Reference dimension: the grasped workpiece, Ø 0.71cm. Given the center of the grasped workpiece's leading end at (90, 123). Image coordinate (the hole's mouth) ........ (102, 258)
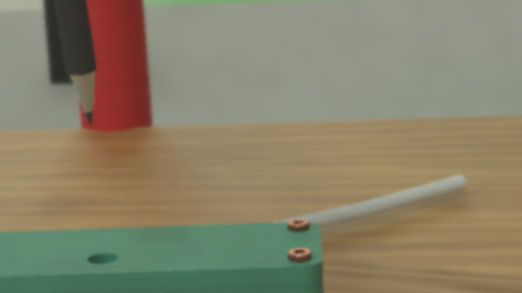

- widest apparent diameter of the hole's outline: 31 px
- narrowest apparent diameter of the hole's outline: 10 px
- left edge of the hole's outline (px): (87, 259)
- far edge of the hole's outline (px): (102, 253)
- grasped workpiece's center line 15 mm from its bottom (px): (81, 67)
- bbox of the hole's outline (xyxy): [87, 253, 117, 263]
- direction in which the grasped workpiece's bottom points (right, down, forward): [0.09, 0.88, 0.46]
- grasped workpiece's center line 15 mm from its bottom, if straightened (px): (85, 62)
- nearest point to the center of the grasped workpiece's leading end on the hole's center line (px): (91, 120)
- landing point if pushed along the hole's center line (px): (101, 263)
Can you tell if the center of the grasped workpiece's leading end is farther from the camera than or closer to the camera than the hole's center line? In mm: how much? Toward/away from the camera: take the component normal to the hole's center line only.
3.5 mm closer
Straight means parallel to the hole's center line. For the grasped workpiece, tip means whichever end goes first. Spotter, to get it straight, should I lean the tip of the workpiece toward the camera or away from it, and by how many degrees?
Toward the camera, 12°
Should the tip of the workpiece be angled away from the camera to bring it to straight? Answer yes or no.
no
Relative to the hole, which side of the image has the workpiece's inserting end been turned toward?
Right
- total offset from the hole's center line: 3.5 mm
